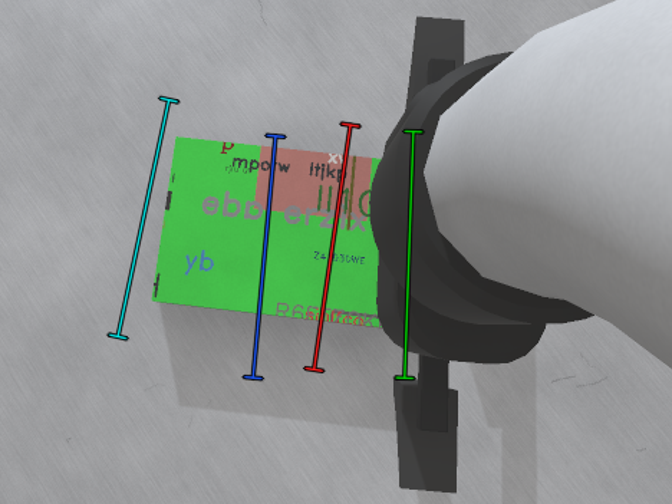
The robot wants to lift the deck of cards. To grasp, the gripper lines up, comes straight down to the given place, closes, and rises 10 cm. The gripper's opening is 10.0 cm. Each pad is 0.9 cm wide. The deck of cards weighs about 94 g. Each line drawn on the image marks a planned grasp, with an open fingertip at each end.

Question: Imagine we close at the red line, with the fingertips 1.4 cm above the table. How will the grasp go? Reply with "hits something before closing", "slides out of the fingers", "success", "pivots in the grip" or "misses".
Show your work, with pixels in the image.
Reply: Open fingertips: [313, 369] and [350, 125]
Way in: clear.
The fingers overlap it by 0.5 cm from their tips.
Width at the pads: 6.6 cm
Once gripped, the pads press on it head-on.
Weight: about 94 g
Center of mass: [280, 232], 2.2 cm horizontally from the middle of where it's gripped
The pads can hold that.
Answer: success
